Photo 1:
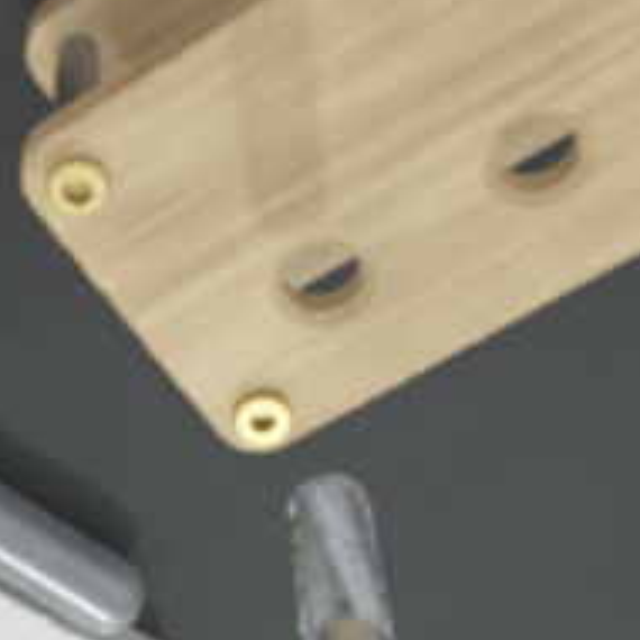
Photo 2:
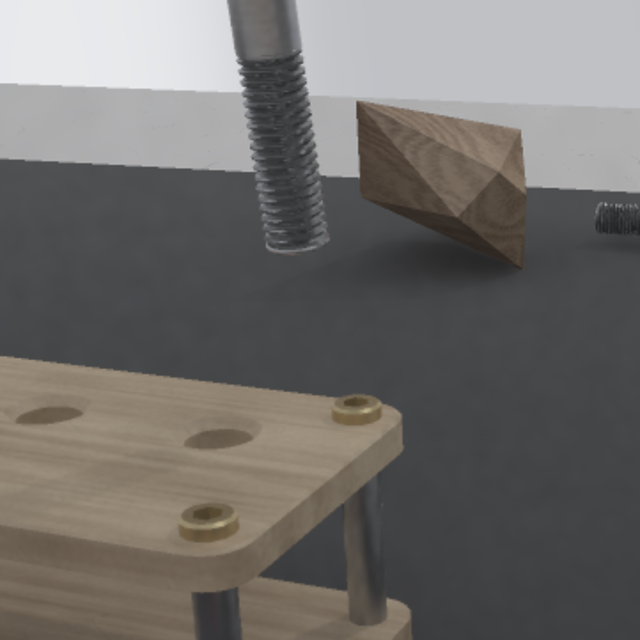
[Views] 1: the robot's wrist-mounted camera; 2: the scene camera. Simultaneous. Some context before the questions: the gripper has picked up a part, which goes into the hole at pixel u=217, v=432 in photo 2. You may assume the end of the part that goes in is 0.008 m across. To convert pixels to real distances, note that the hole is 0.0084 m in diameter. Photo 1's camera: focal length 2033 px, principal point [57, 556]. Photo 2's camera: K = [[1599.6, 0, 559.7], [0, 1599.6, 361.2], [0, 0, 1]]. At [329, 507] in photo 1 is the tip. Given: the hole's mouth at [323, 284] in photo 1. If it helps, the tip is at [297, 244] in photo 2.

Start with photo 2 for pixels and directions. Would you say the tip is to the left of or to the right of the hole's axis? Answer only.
right
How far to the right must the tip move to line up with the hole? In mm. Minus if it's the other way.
-11
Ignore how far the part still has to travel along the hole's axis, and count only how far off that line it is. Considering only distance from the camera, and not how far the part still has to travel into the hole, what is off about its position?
It is too far from the camera
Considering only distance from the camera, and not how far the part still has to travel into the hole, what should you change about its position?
Move it closer to the camera
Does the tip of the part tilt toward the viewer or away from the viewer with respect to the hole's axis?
away
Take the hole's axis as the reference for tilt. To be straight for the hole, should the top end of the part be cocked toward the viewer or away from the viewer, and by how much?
Away from the viewer, 4°
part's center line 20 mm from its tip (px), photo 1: [345, 625]
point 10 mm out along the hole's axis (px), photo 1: [332, 338]
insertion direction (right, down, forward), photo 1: [0.01, -0.64, 0.77]
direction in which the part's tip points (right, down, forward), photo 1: [0.04, -0.56, 0.83]
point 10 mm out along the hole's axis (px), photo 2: [210, 355]
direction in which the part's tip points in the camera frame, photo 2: [0.07, 0.91, 0.41]
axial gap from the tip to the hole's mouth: 22 mm
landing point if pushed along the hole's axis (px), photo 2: [308, 412]
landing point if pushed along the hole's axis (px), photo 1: [309, 380]
